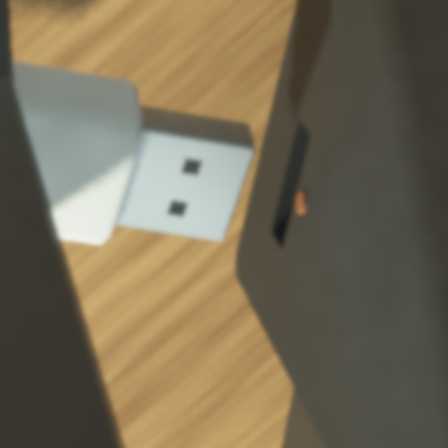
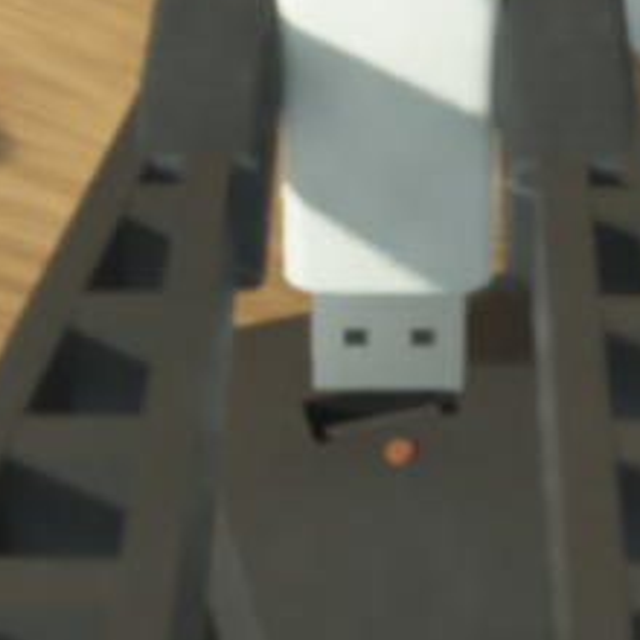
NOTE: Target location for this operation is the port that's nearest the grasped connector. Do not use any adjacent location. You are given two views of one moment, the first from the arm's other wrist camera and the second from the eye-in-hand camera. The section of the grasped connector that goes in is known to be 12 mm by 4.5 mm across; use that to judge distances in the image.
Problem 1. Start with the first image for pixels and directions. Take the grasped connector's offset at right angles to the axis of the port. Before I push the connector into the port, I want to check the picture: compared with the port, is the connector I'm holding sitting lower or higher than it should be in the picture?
lower
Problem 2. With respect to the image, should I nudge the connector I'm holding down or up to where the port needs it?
up
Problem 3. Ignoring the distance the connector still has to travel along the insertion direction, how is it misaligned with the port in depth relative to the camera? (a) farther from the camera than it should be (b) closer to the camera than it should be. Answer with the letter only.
b
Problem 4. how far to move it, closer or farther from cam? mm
farther, 2.4 mm
